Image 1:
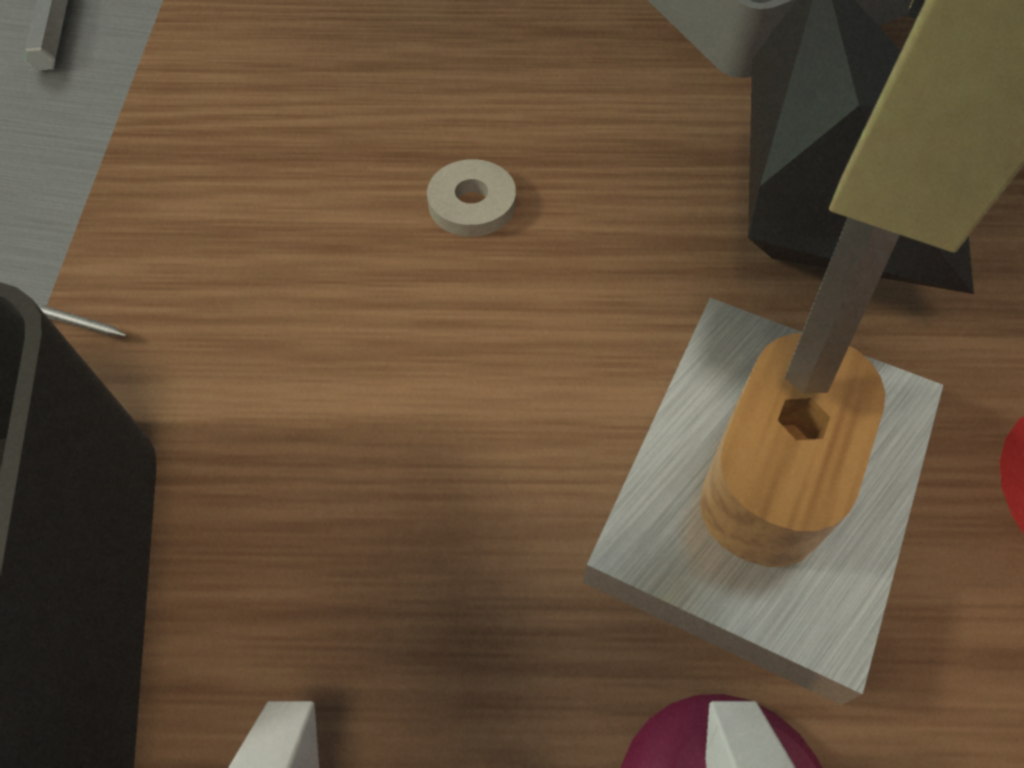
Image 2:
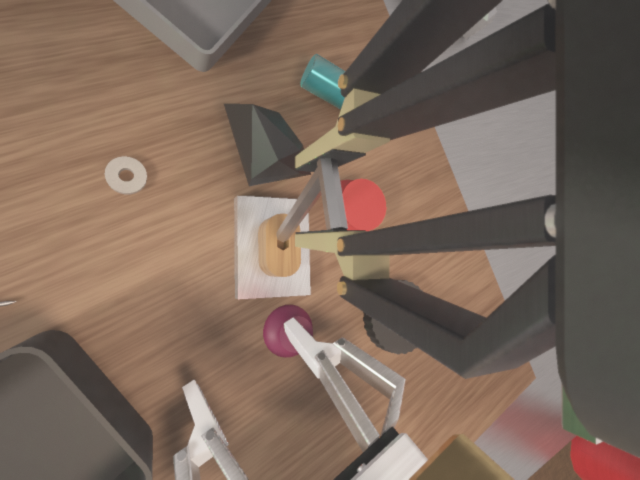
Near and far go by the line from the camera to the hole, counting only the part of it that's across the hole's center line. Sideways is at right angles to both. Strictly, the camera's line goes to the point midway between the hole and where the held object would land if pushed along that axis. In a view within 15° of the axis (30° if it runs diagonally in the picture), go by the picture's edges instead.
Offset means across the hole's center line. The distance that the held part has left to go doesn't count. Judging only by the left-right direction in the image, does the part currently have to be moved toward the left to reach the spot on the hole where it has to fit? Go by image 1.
No

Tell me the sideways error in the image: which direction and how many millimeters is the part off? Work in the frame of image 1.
Left, 3 mm

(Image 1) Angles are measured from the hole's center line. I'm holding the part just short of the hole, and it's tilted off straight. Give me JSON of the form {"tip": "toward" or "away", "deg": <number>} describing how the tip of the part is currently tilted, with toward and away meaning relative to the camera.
{"tip": "toward", "deg": 15}

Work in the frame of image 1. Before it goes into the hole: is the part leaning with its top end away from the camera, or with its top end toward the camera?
away

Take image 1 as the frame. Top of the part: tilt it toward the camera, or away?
Toward

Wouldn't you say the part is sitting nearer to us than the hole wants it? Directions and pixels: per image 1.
No
